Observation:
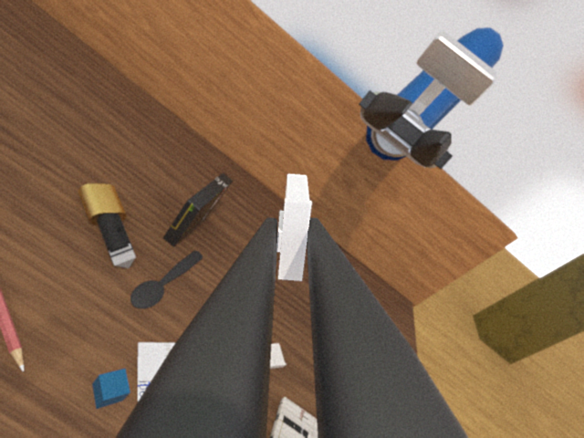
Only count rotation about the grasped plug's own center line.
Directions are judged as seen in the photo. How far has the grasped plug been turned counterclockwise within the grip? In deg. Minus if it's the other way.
-5.2
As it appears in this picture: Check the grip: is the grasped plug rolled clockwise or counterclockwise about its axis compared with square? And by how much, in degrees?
Clockwise, 5.2°
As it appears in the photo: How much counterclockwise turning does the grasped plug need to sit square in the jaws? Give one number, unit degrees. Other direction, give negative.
5.2
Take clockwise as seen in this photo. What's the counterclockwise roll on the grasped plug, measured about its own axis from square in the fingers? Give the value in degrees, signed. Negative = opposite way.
-5.2
